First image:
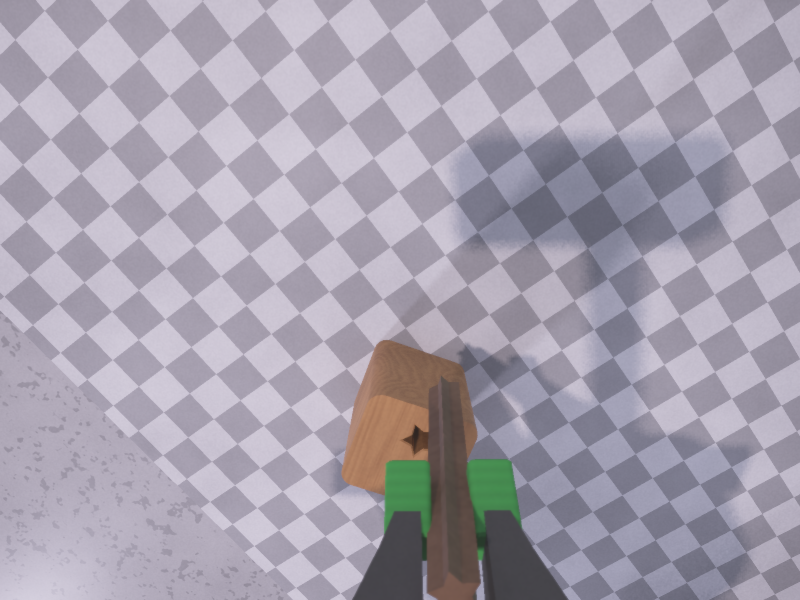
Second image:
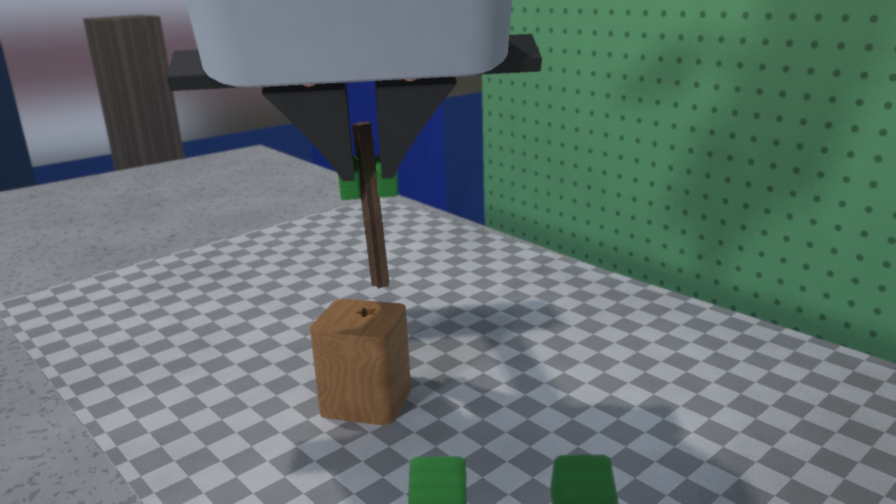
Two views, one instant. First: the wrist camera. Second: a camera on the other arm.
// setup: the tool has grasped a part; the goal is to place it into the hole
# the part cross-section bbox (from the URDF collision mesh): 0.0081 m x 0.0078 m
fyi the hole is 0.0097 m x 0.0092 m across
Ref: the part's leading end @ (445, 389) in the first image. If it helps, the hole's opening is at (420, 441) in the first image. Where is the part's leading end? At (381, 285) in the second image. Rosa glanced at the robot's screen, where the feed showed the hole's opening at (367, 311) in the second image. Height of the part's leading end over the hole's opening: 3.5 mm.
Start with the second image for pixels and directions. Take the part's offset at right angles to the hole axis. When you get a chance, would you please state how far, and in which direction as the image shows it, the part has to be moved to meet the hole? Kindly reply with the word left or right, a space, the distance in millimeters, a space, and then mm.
left 6.8 mm

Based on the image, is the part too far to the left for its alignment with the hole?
No

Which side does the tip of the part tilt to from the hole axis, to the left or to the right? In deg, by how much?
Right, 2°

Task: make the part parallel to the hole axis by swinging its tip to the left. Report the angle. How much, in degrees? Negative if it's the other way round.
2

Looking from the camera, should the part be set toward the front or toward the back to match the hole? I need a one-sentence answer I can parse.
It should be set toward the front.

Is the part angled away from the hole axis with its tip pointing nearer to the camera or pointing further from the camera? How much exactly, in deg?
Nearer, 2°
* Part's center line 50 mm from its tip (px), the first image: (451, 509)
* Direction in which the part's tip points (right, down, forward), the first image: [0.05, -0.28, 0.96]
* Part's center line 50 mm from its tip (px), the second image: (367, 172)
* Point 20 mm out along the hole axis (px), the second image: (363, 266)
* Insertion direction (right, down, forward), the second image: [0.04, 0.93, 0.36]
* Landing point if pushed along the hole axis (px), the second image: (382, 292)
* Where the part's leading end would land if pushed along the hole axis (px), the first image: (444, 383)

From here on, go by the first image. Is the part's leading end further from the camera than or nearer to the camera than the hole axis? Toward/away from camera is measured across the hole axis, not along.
Nearer

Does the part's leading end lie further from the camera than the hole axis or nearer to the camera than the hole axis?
Nearer

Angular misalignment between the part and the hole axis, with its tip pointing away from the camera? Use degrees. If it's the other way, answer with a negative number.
2

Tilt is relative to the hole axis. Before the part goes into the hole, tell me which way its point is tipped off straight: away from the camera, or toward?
Away
